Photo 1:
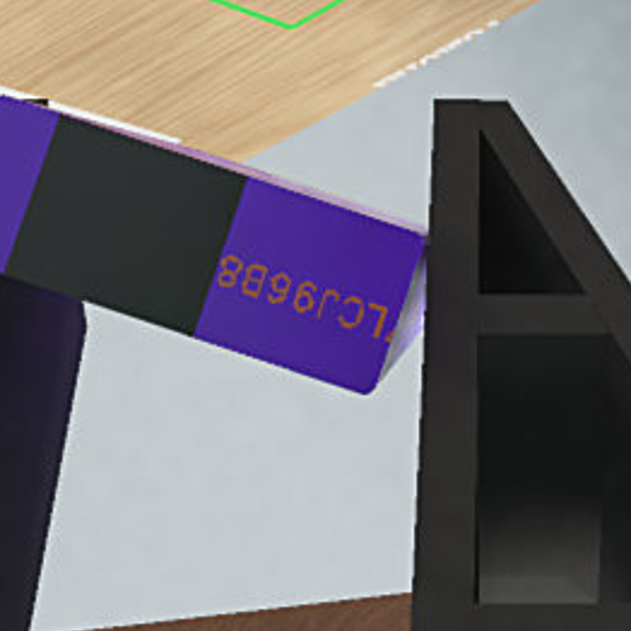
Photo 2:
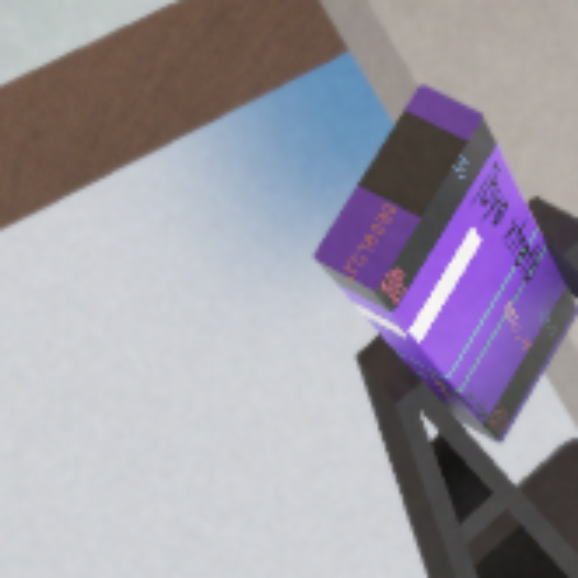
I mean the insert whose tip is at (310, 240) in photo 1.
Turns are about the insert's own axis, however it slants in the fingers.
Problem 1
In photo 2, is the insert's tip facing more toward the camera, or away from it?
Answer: Toward
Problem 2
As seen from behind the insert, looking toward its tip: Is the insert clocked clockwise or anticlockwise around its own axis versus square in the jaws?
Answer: Clockwise
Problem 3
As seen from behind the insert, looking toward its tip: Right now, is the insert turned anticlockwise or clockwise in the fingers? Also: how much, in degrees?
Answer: 18° clockwise
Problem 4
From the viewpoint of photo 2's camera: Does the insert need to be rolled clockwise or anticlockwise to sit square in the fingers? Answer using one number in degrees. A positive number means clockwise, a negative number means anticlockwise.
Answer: +18
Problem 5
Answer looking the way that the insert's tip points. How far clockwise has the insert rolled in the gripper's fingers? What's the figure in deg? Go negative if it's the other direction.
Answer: +18
